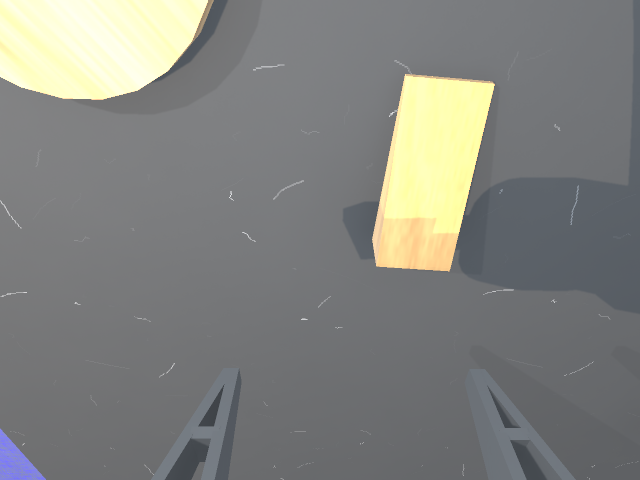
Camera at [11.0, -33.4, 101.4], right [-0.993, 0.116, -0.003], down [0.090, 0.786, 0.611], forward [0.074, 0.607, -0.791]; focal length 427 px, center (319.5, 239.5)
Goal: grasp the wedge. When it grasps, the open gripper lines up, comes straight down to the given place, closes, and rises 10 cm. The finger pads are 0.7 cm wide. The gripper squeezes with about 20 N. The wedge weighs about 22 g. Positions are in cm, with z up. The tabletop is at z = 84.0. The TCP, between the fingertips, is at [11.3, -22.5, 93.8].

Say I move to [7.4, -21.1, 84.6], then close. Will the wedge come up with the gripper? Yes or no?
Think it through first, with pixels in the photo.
Open fingertips: [354, 220] and [494, 221]
Their height above the table: 0.6 cm
Way in: clear.
The fingers overlap it by 1.3 cm from their tips.
Width at the pads: 3.5 cm
Once gripped, the pads press on it head-on.
Weight: about 22 g
Center of mass: [422, 198], 1.4 cm horizontally from the middle of where it's gripped
The pads can hold that.
Answer: Yes

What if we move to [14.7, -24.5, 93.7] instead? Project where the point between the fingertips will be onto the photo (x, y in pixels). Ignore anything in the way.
[220, 335]
